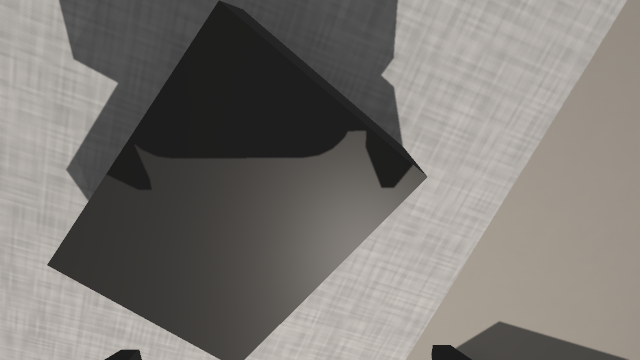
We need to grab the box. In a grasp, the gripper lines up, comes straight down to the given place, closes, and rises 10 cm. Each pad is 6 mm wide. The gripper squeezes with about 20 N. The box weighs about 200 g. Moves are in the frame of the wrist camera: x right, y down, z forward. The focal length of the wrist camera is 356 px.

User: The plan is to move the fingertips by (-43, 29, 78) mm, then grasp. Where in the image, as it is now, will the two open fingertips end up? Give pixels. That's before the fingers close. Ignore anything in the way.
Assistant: (133, 338) and (312, 335)

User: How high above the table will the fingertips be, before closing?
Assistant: 42 mm

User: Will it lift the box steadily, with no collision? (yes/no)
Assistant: no

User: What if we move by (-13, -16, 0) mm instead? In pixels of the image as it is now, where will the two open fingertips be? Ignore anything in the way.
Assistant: (104, 306) and (396, 302)

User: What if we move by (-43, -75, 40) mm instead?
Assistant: (91, 147) and (312, 146)

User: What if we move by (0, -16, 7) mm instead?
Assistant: (150, 300) and (425, 296)
